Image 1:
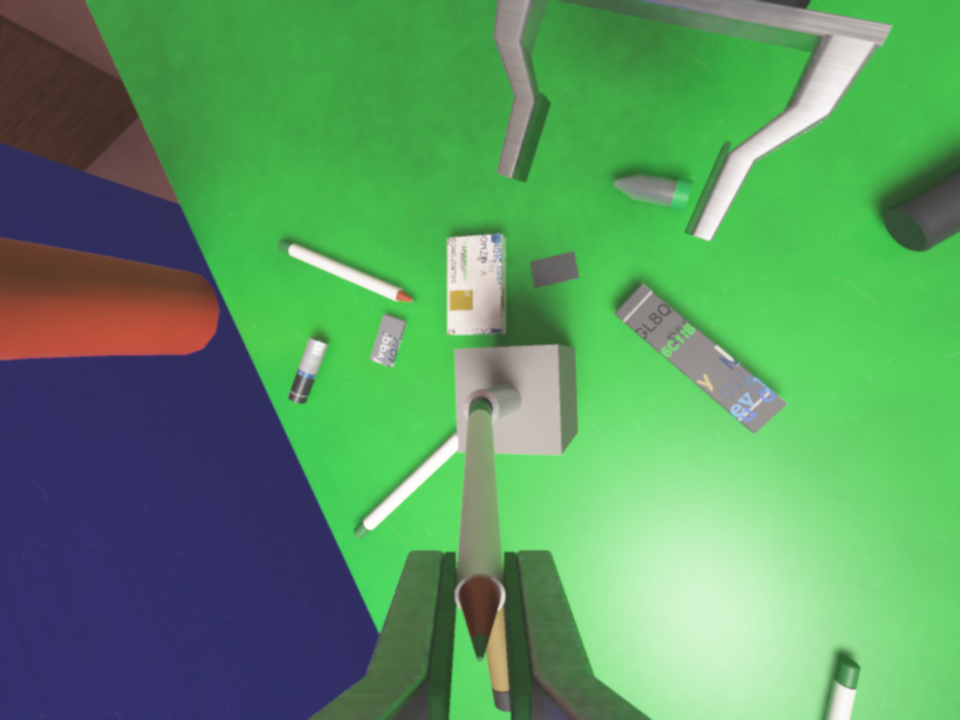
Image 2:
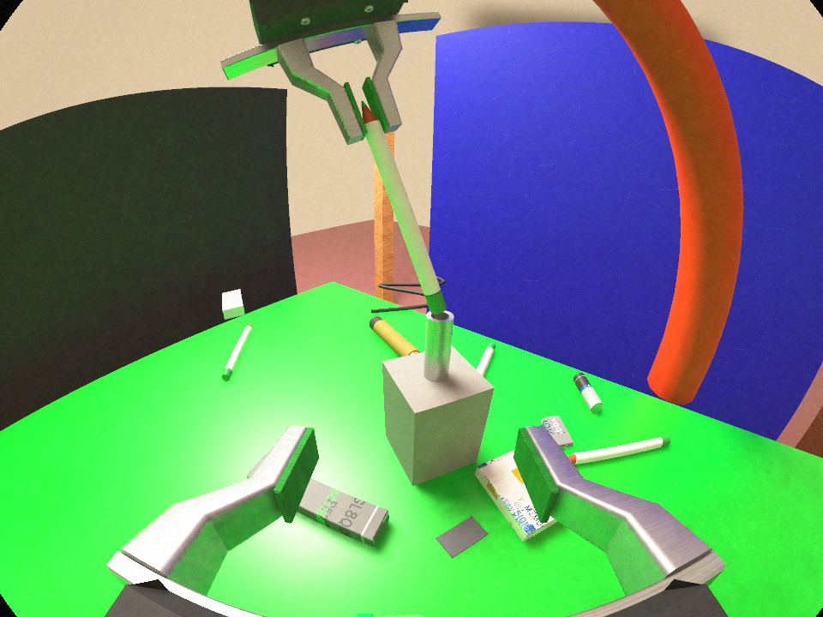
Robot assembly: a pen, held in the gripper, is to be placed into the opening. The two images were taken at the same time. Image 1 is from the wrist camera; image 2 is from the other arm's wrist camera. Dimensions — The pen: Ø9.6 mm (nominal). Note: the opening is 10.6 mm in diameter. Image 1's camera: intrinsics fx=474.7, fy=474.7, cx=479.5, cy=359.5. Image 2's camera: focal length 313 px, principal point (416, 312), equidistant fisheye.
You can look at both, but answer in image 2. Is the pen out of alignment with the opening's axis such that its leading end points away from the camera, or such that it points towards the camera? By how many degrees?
3 degrees towards

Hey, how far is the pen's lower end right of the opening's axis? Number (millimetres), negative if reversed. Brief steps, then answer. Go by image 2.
Leading end at (439, 311), opening at (440, 315)
Gap along the axis ≈ 2.6 mm
Pushed straight in, it lands at (438, 315)
Its miss has a component of 1.3 px left
Scale that way ≈ 1.74 px/mm
Offset = 1.3 / 1.74 = 0.7 mm
Answer: -0.7

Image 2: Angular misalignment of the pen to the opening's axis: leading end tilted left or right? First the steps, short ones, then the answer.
Leading end at (439, 311)
50 mm back along its center line: (409, 228)
If it were straight, that would be at (444, 224)
The difference has a component of 34.7 px left
At about 1.92 px/mm, that's 34.7 / 1.92 = 18.1 mm
Its rear end leans asin(18.1 / 50) = 21° that way, so its leading end points right
Answer: right
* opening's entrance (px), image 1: (480, 408)
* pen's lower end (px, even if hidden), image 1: (479, 411)
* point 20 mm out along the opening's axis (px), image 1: (464, 413)
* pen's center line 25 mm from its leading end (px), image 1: (479, 432)
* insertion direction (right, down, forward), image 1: [0.31, 0.00, 0.95]
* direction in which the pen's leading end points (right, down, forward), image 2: [0.33, 0.88, 0.34]
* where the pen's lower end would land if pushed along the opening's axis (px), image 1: (481, 410)
